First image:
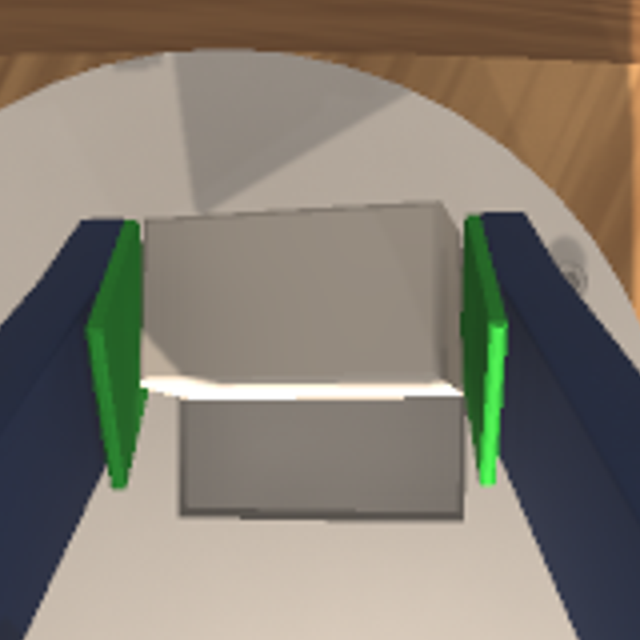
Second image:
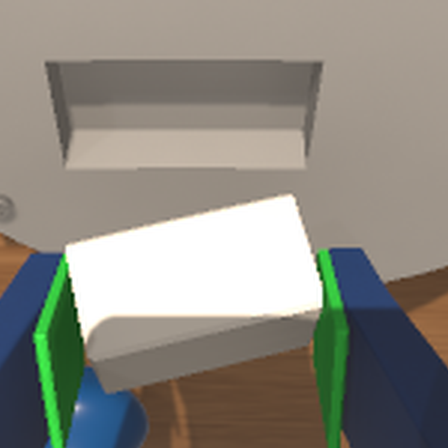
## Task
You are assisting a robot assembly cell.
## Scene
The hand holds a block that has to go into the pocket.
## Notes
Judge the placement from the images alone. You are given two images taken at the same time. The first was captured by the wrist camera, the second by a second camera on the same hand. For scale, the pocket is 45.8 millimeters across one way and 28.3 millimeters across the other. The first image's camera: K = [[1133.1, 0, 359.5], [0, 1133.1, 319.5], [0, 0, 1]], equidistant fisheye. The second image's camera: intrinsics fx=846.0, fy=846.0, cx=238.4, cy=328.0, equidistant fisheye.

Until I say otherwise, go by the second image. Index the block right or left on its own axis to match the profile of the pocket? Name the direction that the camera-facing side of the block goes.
Right

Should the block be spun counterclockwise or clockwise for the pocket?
Clockwise

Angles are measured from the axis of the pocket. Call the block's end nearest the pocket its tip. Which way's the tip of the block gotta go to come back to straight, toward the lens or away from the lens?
Away

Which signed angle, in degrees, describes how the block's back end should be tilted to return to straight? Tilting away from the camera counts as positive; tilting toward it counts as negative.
-9°

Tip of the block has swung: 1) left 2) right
1

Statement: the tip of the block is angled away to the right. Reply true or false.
false

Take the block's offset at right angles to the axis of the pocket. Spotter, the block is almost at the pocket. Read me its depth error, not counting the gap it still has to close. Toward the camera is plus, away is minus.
-18 mm

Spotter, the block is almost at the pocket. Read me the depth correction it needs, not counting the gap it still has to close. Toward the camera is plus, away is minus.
+18 mm

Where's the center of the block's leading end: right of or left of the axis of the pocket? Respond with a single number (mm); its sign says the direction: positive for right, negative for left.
0

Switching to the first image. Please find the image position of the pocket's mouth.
[321, 432]

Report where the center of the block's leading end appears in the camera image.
[326, 321]

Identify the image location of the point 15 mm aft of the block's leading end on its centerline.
[297, 303]

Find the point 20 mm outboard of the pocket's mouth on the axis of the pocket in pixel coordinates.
[318, 447]

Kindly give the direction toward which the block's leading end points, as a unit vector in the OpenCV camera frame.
[0.22, 0.16, 0.96]

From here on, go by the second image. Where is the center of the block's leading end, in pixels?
[180, 243]

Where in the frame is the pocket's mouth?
[184, 117]

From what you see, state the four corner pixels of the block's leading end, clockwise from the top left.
[69, 243], [286, 194], [277, 243], [86, 288]

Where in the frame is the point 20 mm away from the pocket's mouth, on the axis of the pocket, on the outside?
[182, 208]

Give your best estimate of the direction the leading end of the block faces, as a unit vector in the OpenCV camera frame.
[-0.25, -0.92, 0.31]

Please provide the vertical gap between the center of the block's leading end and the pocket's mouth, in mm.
15

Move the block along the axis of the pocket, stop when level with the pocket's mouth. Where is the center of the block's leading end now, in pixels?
[182, 179]

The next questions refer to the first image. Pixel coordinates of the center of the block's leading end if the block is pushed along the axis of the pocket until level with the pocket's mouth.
[328, 320]
